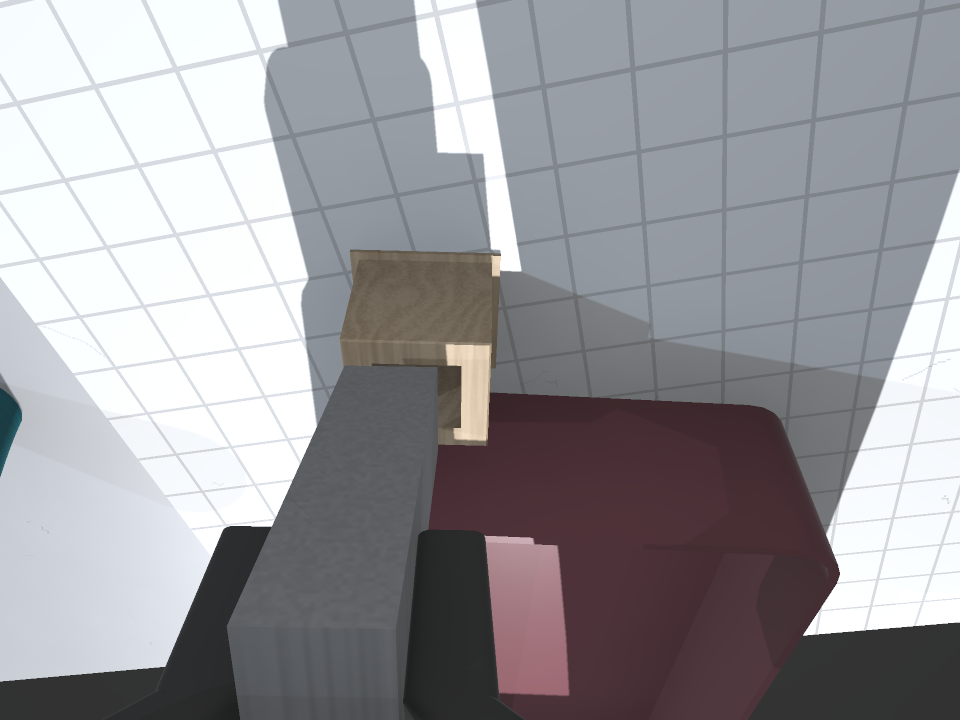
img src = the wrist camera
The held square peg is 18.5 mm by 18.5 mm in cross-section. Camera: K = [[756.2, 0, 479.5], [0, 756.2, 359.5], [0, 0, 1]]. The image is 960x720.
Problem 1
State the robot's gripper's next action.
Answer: Tilt the held square peg's tail end 3° right and 19° away from the camera, pivoting on its tip. Shift the held square peg 5.0 mm right and 6.6 mm away from the camera. Then guide it straight in.
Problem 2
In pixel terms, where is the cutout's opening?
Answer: (418, 396)
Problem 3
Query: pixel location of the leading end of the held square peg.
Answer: (392, 408)
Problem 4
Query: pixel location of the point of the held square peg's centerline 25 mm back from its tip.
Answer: (375, 472)
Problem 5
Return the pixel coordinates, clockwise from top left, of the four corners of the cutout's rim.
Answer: (371, 363), (461, 365), (461, 427), (377, 425)
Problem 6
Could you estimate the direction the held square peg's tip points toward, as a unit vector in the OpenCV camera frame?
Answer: [0.01, -0.38, 0.92]
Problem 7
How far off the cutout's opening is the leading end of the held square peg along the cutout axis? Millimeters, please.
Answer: 10.9 mm
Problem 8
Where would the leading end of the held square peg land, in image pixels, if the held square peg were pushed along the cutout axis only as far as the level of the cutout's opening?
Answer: (397, 372)
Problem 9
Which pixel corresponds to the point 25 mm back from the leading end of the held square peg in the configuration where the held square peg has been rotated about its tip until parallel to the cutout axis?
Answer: (377, 507)
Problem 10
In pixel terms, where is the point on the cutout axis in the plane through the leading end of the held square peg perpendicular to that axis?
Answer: (414, 433)
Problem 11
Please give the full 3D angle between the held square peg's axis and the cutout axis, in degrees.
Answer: 19
